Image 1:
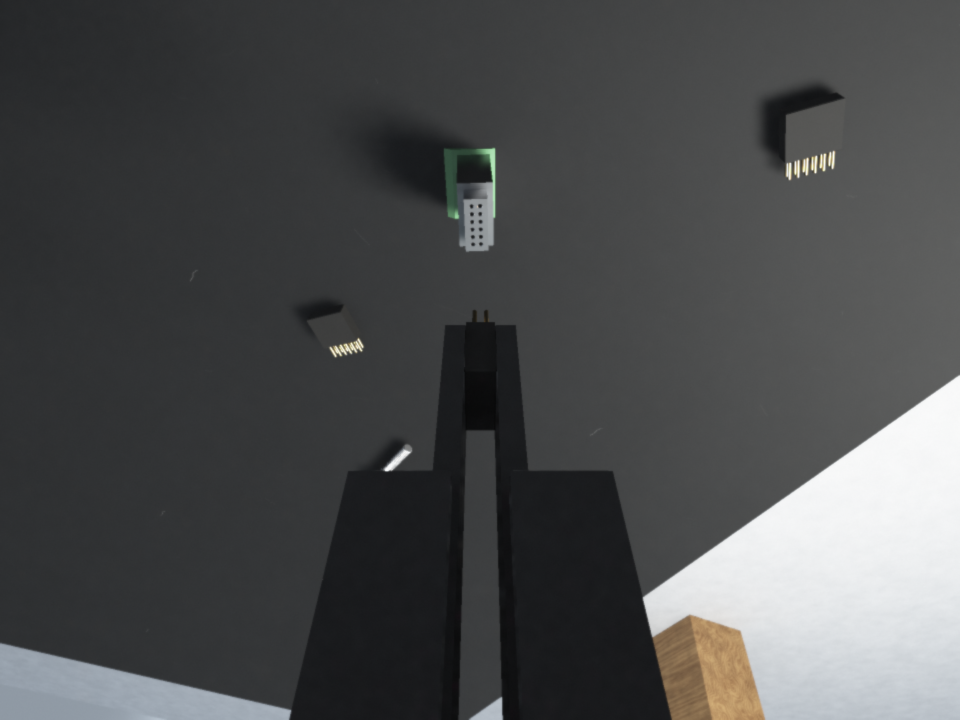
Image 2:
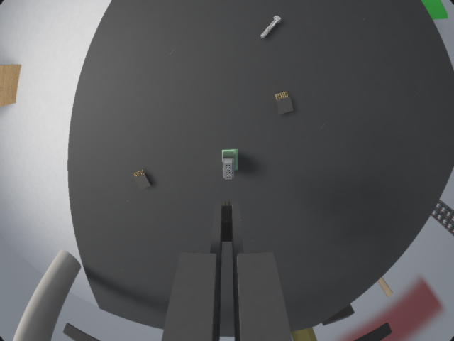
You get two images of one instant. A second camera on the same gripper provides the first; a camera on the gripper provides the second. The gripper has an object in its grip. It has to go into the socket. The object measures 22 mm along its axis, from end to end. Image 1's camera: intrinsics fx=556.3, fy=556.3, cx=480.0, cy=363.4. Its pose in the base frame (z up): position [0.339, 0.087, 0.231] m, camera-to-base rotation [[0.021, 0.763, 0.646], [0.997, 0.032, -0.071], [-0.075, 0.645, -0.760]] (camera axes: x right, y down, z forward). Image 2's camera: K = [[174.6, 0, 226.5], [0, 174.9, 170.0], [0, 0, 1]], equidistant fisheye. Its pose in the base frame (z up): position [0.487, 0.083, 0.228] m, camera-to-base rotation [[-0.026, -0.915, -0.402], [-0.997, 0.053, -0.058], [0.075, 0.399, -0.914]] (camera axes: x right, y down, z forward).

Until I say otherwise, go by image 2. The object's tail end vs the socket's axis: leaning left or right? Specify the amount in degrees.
1.8 degrees right
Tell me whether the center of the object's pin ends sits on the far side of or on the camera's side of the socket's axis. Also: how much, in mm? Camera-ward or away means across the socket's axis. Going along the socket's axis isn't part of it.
2 mm to the far side
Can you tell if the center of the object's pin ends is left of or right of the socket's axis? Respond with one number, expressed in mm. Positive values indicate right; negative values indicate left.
+1
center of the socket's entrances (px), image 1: x=476, y=225
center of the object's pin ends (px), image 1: x=480, y=335
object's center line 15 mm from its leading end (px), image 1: x=480, y=378
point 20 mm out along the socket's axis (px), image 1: x=478, y=258
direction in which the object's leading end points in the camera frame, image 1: [0.00, -0.63, 0.78]
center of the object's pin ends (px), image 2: x=227, y=209
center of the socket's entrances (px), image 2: x=228, y=171
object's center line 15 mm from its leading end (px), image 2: x=227, y=224
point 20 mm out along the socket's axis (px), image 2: x=227, y=180
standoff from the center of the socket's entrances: 59 mm
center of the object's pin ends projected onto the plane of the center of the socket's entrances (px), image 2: x=228, y=173
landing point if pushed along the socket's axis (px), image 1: x=474, y=219
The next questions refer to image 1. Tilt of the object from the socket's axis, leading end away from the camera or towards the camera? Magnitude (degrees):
1.3 degrees away
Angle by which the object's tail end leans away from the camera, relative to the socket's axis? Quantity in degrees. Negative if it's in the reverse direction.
-1.3
